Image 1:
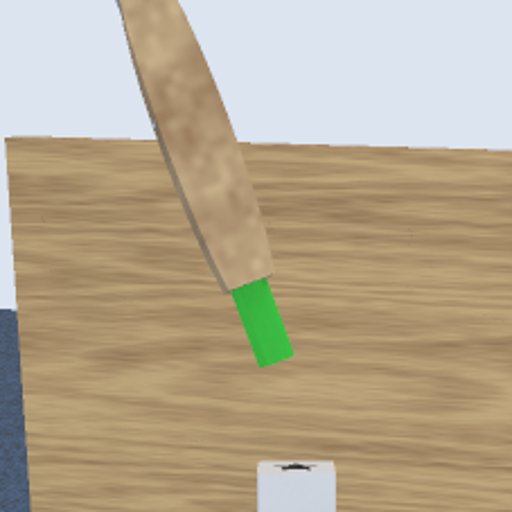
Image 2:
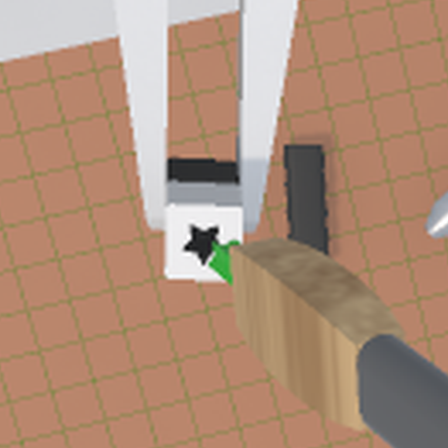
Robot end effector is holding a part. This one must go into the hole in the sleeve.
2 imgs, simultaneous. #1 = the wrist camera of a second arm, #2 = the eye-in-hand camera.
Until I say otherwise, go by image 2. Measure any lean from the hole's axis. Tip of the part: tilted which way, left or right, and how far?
20° to the left

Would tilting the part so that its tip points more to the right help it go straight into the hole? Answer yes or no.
yes

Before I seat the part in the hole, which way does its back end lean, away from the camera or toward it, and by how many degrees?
Away from the camera, by 2 degrees.

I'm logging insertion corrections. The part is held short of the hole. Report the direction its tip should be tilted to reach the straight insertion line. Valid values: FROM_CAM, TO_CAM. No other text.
FROM_CAM

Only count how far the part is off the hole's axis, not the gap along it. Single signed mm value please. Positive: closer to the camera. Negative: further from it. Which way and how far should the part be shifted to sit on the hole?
-2.3

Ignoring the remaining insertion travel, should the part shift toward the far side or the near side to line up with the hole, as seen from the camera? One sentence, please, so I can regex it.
It should shift toward the far side.

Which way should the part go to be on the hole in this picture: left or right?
left

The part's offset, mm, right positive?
2.2 mm

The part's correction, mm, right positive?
-2.2 mm
